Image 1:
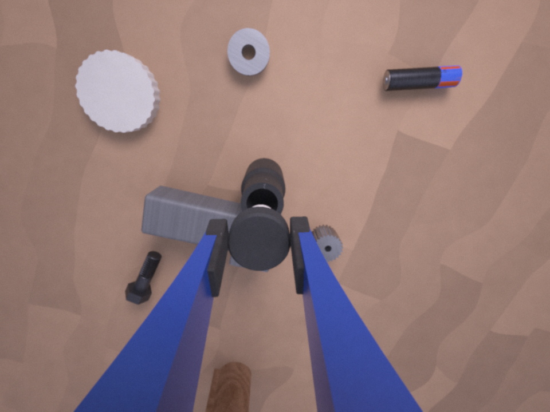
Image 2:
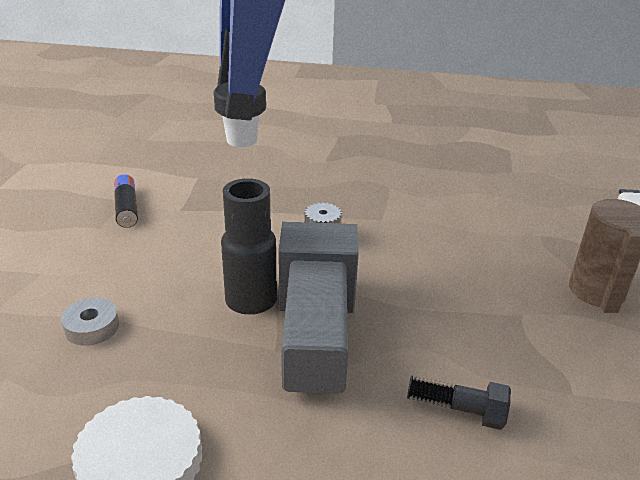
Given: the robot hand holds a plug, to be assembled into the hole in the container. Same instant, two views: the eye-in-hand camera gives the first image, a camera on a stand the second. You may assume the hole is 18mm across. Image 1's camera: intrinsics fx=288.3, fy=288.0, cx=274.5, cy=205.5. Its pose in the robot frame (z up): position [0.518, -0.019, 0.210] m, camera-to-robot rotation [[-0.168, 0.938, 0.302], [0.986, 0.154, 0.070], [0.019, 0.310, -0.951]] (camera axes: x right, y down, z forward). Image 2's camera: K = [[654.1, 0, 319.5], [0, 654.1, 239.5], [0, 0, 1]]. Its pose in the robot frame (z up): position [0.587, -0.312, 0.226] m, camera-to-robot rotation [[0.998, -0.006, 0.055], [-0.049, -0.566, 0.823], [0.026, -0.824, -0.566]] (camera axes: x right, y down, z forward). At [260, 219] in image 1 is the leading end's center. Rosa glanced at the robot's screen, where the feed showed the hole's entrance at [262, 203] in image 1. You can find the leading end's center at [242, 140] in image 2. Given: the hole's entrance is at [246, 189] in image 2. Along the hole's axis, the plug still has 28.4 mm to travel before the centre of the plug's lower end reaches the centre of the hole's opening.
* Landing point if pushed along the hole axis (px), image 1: [262, 201]
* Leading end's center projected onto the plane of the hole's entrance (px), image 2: [244, 190]
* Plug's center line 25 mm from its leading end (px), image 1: [259, 242]
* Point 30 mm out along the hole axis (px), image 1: [260, 223]
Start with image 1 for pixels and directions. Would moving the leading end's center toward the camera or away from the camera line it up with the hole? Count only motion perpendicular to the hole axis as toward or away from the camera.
Away
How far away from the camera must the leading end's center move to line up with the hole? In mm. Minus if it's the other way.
1.1
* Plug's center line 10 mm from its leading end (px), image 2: [241, 121]
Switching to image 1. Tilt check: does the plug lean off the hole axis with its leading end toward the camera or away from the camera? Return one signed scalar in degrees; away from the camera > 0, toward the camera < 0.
0
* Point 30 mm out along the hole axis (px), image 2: [244, 137]
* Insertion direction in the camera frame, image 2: [-0.03, 0.82, 0.57]
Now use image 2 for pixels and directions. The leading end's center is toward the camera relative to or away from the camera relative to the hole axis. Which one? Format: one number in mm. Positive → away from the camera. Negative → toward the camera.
-0.1
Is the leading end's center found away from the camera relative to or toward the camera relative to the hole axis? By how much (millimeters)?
Toward, 0.1 mm
